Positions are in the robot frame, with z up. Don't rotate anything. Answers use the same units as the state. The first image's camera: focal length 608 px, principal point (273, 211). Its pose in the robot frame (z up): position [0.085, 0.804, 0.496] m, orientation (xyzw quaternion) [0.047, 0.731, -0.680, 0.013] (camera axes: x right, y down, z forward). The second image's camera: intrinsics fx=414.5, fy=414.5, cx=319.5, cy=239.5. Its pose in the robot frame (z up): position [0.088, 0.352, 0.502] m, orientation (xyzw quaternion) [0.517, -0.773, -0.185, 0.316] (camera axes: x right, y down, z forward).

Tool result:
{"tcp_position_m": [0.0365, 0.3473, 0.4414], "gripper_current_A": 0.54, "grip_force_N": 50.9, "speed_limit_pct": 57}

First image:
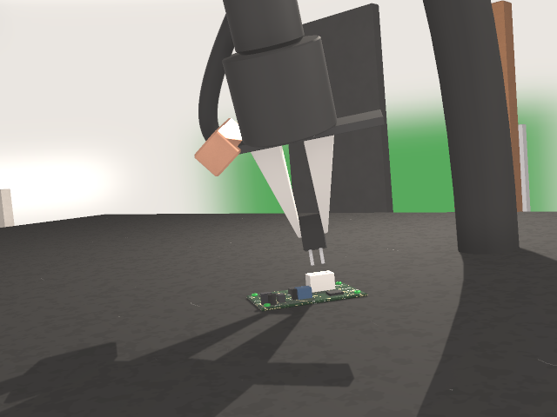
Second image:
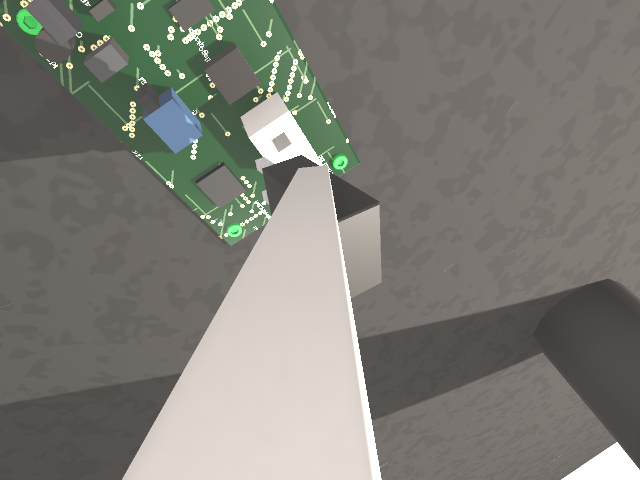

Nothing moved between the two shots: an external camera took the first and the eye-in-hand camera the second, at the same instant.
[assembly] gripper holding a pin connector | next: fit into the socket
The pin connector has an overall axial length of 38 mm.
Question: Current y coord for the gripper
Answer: 0.3473

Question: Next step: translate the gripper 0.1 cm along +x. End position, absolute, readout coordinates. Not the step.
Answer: [0.0375, 0.3473, 0.4414]
